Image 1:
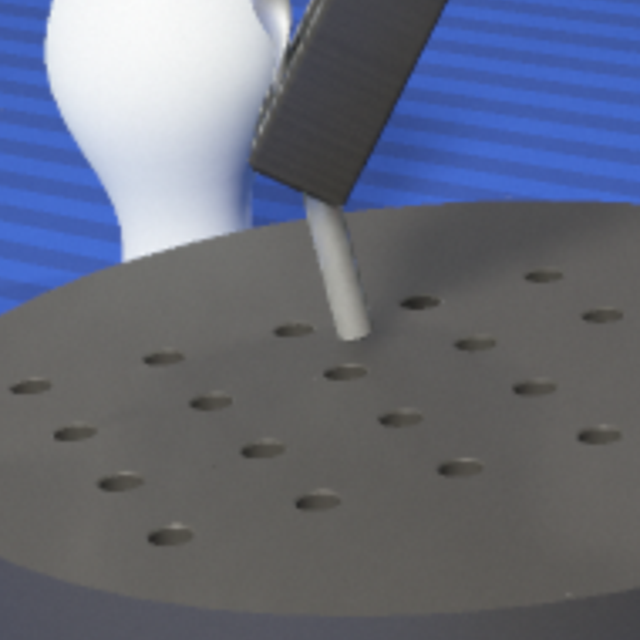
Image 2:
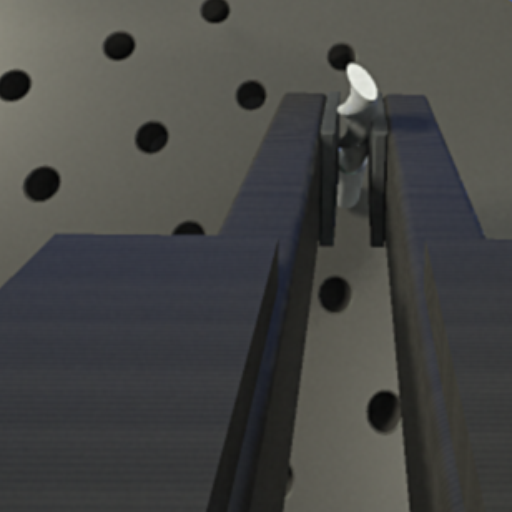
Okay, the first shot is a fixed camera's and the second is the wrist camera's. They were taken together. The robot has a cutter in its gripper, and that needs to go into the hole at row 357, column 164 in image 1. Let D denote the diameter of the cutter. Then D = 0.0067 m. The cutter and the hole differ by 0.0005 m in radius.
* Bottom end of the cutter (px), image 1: (356, 334)
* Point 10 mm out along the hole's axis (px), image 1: (158, 306)
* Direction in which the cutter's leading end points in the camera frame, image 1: [0.23, 0.84, 0.49]
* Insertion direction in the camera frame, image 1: [0.08, 0.89, 0.45]
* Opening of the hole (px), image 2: (342, 56)
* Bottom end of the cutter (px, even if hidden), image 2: (345, 195)
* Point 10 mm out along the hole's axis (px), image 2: (345, 44)
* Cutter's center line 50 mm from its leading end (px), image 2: (356, 122)
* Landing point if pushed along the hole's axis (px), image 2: (344, 195)
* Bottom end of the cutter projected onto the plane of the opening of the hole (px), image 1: (357, 345)

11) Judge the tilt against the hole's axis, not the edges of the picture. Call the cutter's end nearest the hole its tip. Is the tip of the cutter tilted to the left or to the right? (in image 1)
The tip is tilted to the right.

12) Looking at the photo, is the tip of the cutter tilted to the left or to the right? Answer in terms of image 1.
To the right.

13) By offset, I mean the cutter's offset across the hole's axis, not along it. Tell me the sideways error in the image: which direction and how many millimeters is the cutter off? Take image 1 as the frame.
Right, 35.9 mm

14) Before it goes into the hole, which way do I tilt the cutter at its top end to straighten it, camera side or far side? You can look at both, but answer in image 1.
Far side

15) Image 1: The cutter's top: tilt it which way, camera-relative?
Away from the camera.

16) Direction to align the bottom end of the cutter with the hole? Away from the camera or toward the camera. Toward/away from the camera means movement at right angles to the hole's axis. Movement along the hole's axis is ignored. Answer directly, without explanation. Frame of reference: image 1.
Away

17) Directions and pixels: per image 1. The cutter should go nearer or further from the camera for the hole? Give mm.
Further, 3.3 mm.

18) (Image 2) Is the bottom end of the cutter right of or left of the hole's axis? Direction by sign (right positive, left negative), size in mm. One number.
+1.2
